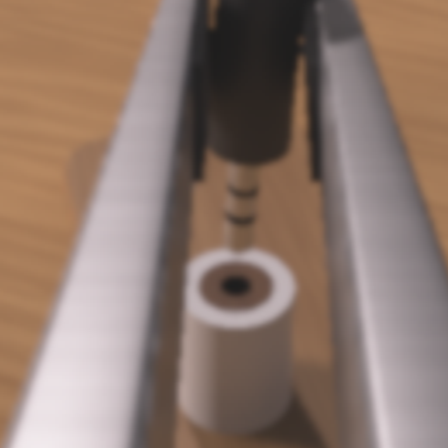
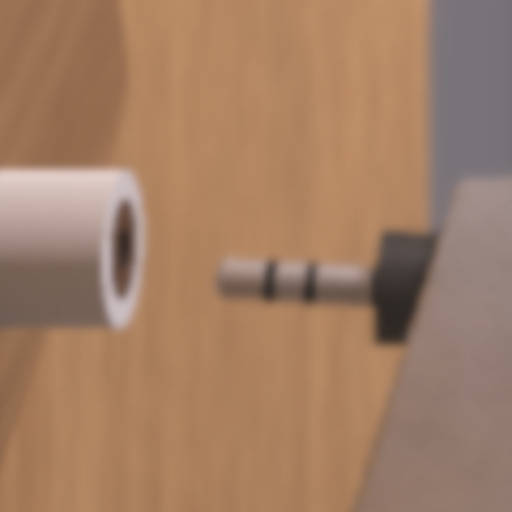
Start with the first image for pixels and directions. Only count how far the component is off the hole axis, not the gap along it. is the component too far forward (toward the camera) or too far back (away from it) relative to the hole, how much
too far forward, 6 mm
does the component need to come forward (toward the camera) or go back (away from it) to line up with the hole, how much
back, 6 mm
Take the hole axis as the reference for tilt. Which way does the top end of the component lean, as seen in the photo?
Right
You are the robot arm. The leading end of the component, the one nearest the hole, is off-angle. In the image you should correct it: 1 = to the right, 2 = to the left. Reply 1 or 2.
1
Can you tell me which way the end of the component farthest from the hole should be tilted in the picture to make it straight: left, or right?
Left
